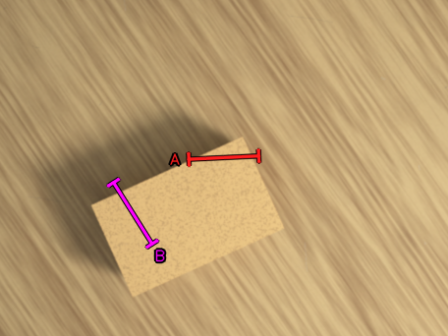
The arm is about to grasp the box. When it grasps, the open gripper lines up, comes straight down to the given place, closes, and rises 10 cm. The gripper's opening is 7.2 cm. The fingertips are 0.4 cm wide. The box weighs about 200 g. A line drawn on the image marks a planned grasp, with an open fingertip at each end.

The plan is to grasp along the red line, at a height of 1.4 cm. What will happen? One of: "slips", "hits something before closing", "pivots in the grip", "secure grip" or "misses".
hits something before closing
